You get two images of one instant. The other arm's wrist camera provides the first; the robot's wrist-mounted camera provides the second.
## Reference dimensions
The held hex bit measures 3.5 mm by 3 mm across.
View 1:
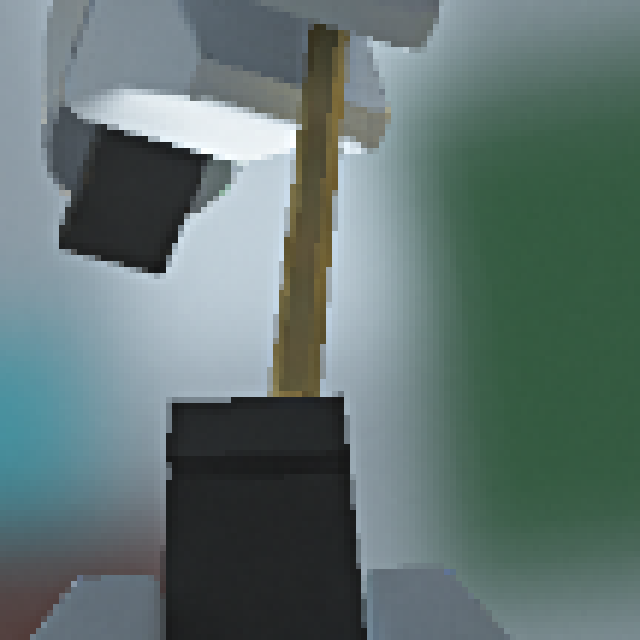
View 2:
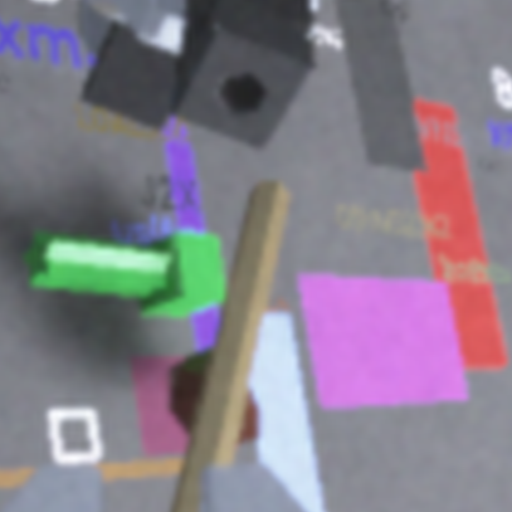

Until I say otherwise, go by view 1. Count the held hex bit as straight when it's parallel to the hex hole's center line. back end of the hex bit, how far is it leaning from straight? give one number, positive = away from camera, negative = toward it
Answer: -5.4°
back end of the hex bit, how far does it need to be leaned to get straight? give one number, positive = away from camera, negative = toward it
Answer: +5.4°
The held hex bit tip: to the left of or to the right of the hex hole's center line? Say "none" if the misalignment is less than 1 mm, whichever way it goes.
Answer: right
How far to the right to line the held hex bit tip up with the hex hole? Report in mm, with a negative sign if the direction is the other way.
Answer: -2.4
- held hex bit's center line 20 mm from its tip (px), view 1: (311, 214)
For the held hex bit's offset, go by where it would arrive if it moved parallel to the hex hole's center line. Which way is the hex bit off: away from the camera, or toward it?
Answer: away
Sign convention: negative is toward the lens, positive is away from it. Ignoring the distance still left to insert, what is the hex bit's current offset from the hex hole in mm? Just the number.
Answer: 4.3
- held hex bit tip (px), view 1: (292, 407)
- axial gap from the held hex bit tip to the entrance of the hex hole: 8.8 mm
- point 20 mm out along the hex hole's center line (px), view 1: (251, 258)
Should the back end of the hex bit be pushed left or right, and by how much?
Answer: Left, 6.4°
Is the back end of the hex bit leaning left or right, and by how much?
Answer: Right, 6.4°
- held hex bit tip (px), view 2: (270, 192)
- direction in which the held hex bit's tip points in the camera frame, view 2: [0.18, -0.67, 0.72]
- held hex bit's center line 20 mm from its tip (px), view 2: (229, 370)
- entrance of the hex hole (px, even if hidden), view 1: (257, 452)
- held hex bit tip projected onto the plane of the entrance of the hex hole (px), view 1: (298, 500)
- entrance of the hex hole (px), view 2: (241, 93)
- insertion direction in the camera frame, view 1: [0.08, 0.58, -0.81]
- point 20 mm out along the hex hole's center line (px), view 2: (231, 242)
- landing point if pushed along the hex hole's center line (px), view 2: (272, 131)
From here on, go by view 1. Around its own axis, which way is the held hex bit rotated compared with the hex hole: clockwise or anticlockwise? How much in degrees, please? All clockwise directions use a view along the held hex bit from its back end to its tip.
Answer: Unclear from this view: probably between 21.0° clockwise and 8.0° anticlockwise. A closer look or another angle would help.
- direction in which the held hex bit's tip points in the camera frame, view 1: [-0.04, 0.65, -0.76]
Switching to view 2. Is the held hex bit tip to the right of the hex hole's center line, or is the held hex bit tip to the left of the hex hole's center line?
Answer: right
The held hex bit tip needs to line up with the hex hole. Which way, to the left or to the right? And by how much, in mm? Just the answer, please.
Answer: 2.9 mm left
